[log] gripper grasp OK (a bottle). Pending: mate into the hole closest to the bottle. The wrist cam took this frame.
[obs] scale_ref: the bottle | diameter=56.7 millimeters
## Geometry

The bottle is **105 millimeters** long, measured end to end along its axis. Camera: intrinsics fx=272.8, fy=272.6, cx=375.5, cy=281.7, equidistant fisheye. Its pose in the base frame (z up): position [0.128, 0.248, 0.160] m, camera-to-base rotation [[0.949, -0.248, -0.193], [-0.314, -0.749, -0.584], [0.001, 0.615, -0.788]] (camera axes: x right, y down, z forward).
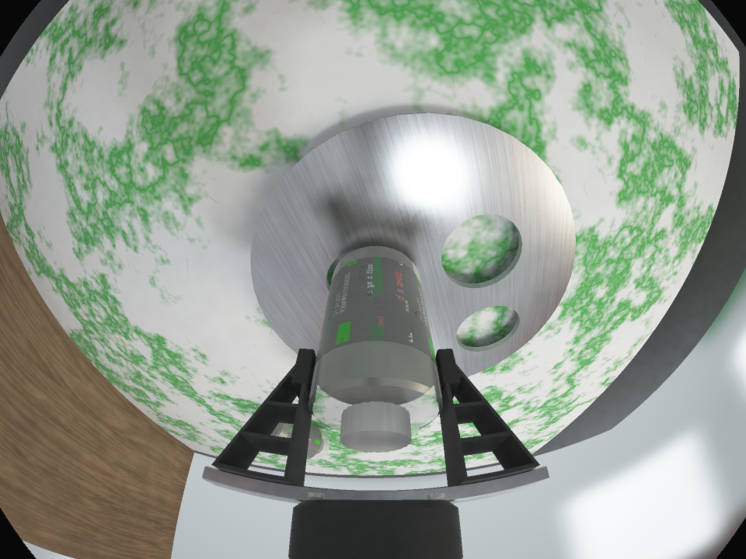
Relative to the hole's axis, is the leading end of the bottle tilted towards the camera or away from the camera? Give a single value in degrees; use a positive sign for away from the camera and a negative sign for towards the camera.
0.7

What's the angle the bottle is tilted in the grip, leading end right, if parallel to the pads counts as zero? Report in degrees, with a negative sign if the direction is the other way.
0.0

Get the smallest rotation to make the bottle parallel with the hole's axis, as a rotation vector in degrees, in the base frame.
[1, 0, 0]

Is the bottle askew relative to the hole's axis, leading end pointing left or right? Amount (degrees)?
0.0 deg

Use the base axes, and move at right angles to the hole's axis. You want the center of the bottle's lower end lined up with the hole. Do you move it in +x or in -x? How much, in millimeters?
6.2 mm -x

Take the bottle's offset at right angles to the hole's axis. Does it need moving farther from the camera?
Yes.

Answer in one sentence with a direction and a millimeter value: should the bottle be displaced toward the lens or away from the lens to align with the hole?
It should be displaced 5.2 mm away from the lens.

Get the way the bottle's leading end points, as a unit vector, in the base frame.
[0.00, -0.01, -1.00]

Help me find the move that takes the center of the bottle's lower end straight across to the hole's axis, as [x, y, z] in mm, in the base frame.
[-6.2, -3.3, 0.0]

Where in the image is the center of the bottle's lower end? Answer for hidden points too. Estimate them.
[375, 282]

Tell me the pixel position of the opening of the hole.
[368, 284]

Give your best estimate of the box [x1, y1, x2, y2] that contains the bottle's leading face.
[335, 247, 415, 311]

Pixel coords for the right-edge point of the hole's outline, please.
[410, 284]

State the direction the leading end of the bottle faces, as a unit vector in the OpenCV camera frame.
[0.00, -0.61, 0.80]

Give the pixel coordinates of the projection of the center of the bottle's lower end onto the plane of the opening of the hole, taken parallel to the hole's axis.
[375, 278]
